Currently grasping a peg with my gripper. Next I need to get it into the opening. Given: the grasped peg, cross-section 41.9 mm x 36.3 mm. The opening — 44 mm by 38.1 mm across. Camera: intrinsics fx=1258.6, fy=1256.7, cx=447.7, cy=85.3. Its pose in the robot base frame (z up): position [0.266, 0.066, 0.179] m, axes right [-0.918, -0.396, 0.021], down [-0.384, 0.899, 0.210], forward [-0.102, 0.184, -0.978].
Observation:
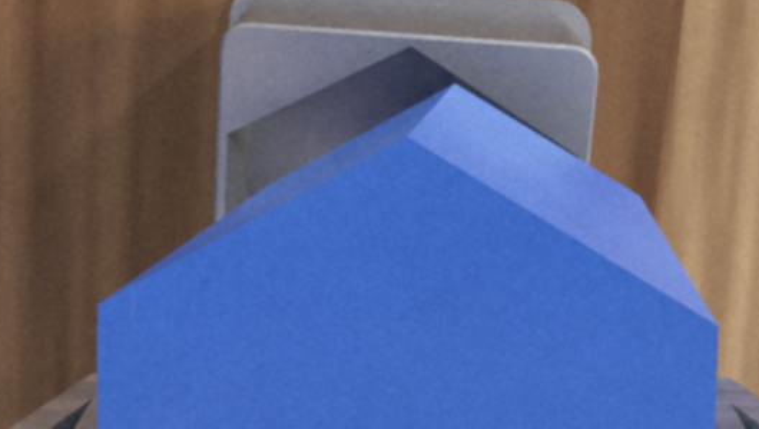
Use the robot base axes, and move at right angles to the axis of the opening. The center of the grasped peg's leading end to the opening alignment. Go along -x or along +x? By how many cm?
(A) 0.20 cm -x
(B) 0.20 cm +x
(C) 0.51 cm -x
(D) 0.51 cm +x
D

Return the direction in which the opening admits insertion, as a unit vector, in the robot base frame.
[0.00, 0.00, -1.00]

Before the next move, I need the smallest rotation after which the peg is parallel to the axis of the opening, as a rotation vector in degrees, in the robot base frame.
[-6, -8, 0]

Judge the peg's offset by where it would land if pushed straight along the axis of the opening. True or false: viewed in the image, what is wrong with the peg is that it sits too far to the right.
True

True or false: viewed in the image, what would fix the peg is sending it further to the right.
False

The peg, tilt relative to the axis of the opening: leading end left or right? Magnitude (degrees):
right, 5°

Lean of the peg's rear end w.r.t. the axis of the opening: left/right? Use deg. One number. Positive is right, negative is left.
-5

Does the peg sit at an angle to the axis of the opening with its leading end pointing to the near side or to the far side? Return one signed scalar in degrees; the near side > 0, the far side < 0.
-8

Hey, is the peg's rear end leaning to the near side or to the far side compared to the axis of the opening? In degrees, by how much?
near side, 8°

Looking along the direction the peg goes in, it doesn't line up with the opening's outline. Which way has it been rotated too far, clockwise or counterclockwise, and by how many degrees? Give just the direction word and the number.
counterclockwise 3

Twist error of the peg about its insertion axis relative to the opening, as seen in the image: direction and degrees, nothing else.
counterclockwise 3°

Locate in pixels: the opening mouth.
(397, 242)

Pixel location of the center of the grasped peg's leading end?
(450, 296)

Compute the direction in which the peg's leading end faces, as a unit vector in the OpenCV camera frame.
[0.06, -0.06, 1.00]

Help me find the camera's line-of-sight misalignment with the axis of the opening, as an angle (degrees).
19°

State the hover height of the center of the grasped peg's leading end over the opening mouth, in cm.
1.54 cm

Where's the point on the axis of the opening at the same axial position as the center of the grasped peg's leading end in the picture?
(394, 294)

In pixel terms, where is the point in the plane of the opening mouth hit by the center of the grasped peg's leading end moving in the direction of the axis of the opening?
(447, 244)

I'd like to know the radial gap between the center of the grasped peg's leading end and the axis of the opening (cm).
0.55 cm

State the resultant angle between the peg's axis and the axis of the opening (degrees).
10°
